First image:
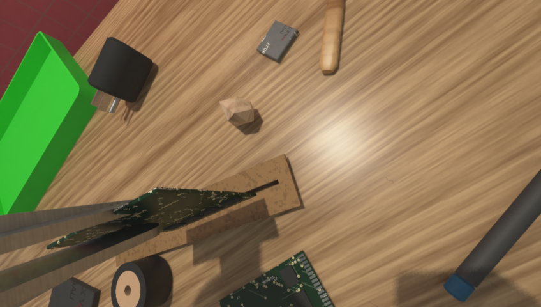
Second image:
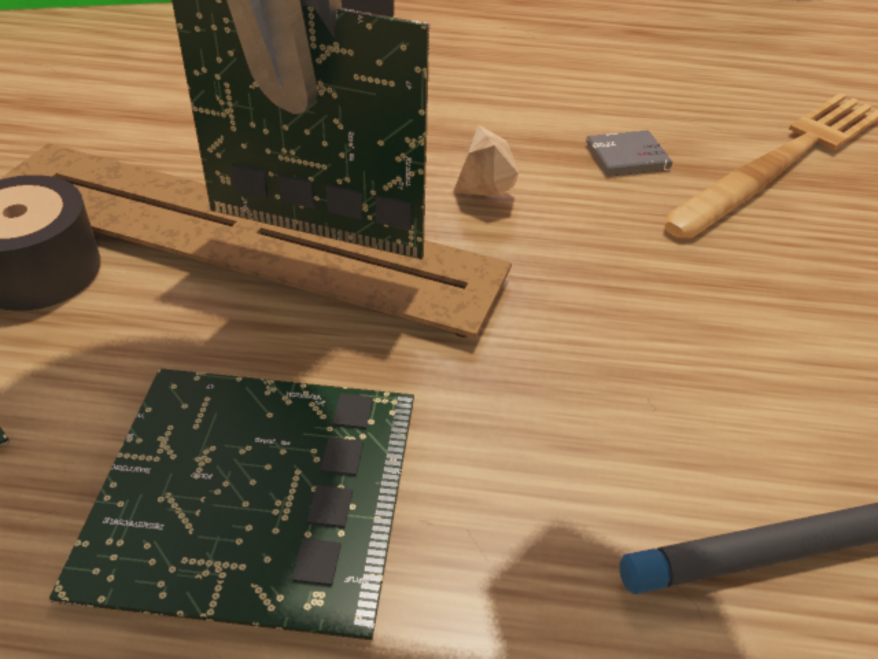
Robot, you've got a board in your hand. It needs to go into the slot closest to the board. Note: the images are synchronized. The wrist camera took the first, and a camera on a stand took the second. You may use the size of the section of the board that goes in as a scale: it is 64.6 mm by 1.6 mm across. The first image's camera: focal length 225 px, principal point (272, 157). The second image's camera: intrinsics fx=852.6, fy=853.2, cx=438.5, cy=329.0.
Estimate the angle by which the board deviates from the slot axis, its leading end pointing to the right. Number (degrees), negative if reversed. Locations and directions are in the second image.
0
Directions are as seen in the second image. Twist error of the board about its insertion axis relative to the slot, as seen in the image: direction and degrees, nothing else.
counterclockwise 2°
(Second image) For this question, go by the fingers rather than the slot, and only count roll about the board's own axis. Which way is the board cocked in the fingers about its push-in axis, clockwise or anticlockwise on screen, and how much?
anticlockwise, 18°
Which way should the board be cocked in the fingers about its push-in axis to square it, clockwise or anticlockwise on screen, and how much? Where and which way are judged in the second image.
clockwise, 18°
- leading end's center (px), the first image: (213, 212)
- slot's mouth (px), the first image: (233, 198)
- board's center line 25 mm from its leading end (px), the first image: (182, 215)
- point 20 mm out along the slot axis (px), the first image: (214, 198)
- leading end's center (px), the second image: (314, 233)
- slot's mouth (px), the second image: (359, 257)
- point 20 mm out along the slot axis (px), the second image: (357, 200)
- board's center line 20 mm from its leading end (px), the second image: (309, 173)
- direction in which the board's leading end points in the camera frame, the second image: [-0.03, 0.73, 0.69]
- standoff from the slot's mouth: 9.3 mm
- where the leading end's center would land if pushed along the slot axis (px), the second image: (316, 259)
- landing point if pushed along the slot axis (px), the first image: (222, 212)
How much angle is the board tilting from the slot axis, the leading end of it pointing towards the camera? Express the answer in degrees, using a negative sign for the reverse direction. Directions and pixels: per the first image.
0
